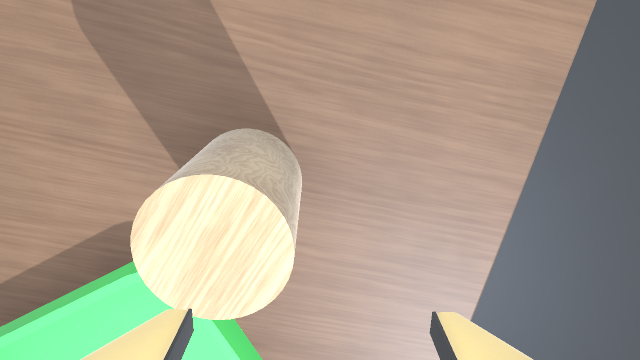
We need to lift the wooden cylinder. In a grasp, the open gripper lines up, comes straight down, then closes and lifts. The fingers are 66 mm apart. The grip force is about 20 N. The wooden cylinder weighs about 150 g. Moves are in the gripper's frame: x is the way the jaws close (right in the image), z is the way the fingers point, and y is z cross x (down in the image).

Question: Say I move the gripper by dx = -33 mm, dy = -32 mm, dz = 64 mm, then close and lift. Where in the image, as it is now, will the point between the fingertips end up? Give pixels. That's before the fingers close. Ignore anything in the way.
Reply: (233, 150)

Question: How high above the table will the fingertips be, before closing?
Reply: 63 mm

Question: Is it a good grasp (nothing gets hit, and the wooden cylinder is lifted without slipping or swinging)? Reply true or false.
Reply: false

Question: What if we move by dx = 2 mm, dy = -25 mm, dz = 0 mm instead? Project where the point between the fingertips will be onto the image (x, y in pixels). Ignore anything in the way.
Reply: (323, 239)
